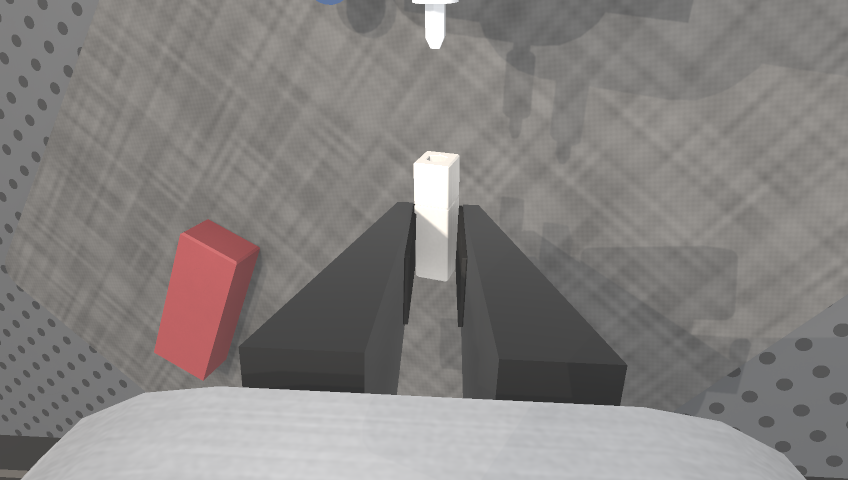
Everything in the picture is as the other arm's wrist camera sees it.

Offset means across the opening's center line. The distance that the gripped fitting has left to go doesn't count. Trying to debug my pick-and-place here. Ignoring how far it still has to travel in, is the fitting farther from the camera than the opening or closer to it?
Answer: Farther
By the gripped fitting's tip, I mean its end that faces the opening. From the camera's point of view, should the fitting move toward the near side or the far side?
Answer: Toward the near side.
